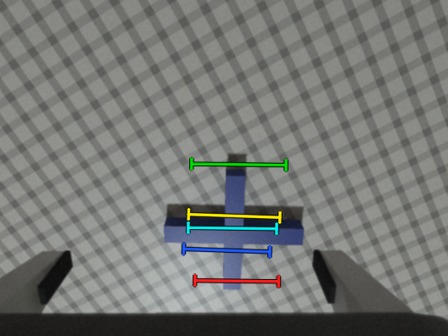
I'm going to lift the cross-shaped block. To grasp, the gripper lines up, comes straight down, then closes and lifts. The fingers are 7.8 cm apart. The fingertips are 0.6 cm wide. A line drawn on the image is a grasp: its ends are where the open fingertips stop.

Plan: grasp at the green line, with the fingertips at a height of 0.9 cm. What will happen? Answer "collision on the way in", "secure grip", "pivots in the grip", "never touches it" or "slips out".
never touches it
